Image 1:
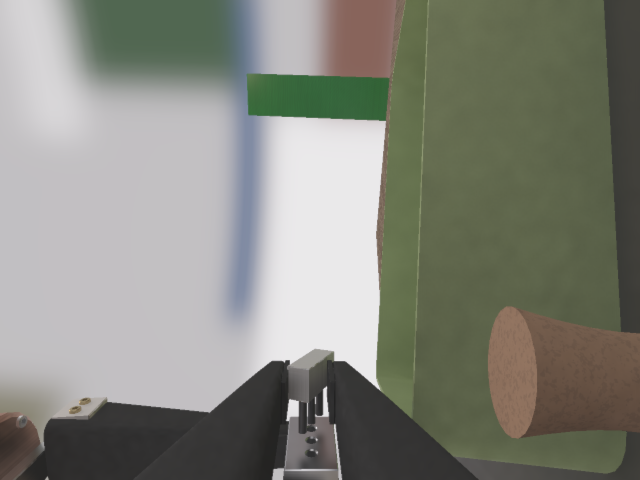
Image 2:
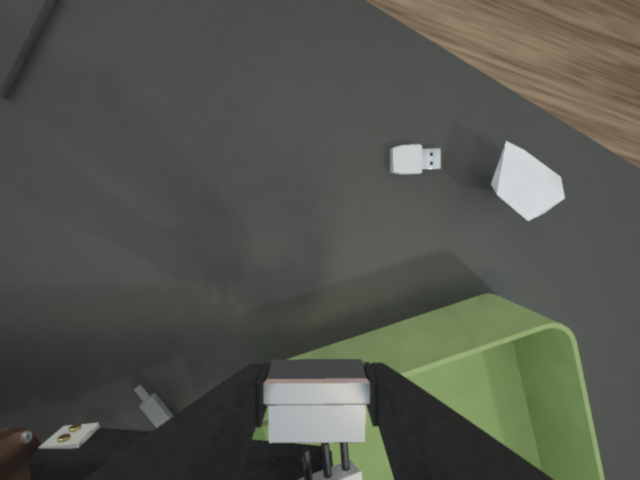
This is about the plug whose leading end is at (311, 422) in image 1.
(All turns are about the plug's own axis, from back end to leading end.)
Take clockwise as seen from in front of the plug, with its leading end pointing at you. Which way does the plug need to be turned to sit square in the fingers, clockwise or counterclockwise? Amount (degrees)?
clockwise, 24.7°
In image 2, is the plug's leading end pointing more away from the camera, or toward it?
toward
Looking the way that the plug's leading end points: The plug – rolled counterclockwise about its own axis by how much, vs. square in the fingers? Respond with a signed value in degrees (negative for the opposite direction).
-24.7
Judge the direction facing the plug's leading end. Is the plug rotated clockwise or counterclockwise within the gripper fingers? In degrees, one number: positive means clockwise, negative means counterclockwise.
-24.7
